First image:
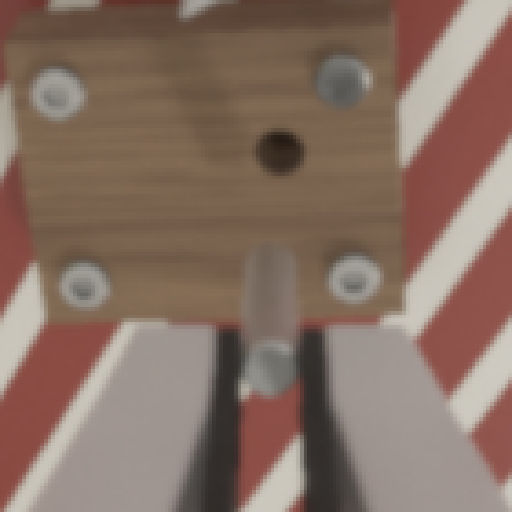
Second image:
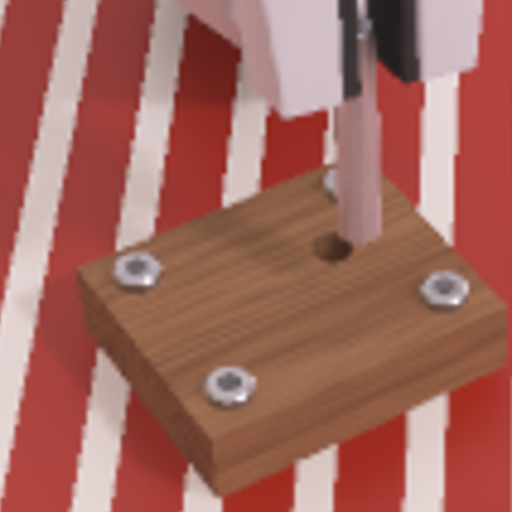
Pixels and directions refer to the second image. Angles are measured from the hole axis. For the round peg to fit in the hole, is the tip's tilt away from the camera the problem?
No

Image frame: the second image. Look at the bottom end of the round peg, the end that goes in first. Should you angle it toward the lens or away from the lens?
away

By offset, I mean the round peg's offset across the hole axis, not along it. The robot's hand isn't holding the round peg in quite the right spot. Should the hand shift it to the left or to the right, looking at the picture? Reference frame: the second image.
It should shift it to the left.

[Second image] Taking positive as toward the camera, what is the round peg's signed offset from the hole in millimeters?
+7.7 mm

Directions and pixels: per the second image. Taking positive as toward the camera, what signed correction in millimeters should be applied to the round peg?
-7.7 mm
